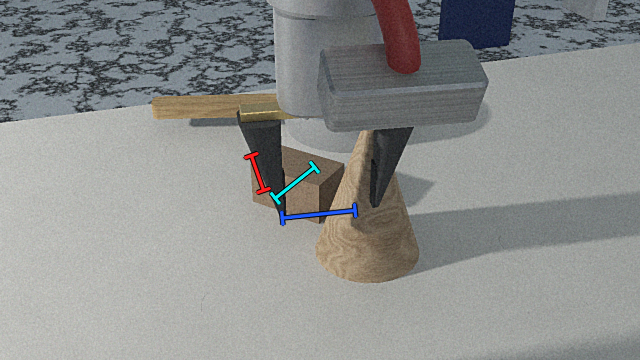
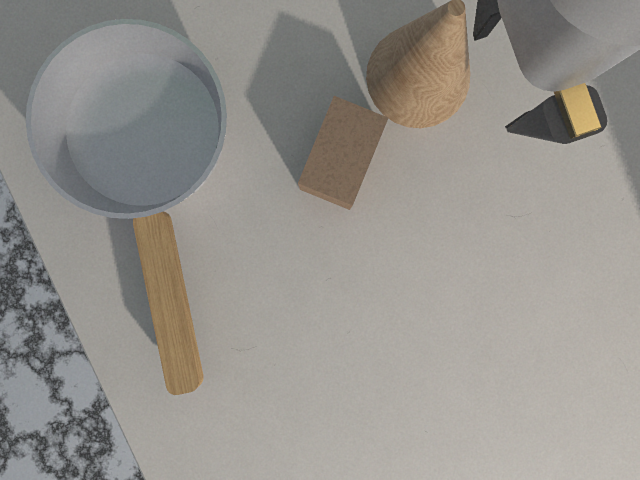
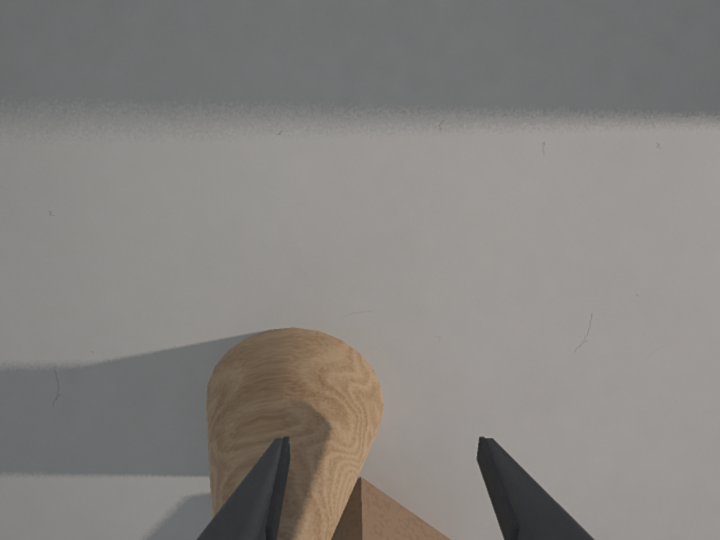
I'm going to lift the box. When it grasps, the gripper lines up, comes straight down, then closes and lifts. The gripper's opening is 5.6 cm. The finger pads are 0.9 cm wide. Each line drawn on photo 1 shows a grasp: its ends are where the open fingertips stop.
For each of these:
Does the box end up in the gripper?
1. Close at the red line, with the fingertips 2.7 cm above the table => No
